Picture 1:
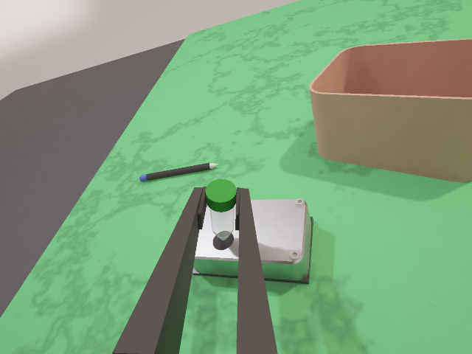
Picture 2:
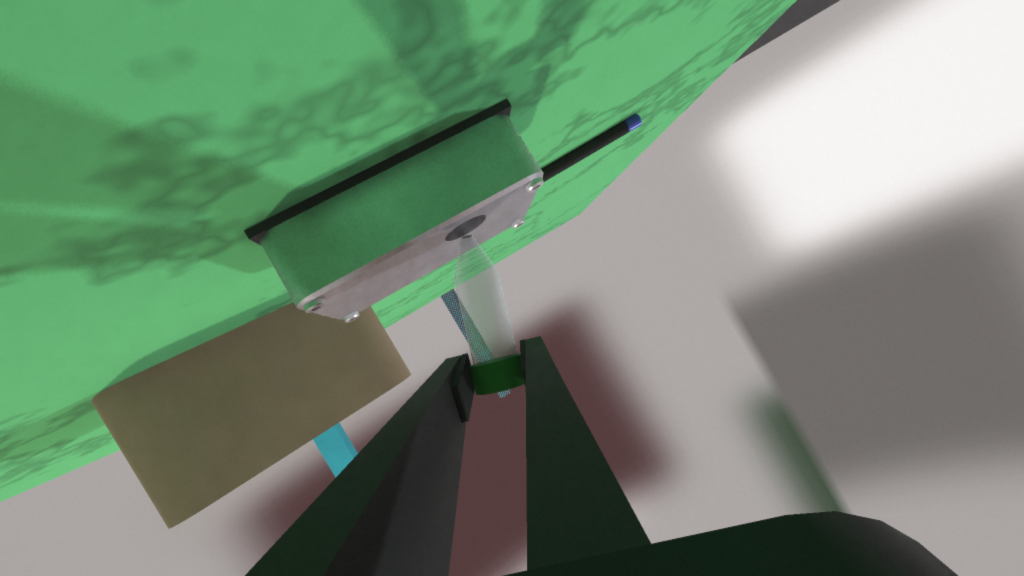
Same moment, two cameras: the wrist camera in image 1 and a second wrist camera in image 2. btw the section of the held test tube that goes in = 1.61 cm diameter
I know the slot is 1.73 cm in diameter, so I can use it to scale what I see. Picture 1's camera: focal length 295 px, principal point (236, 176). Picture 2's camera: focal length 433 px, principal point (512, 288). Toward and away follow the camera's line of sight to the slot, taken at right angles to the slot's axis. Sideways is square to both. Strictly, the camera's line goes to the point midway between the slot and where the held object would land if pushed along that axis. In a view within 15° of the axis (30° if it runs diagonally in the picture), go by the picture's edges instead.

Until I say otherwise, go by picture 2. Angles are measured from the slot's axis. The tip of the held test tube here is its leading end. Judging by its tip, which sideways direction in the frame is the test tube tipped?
Right

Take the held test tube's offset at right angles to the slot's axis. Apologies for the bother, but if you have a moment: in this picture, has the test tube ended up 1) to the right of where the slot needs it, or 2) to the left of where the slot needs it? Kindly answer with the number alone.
2

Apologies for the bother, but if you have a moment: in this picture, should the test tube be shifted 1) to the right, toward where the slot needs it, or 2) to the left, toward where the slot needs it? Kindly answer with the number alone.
1
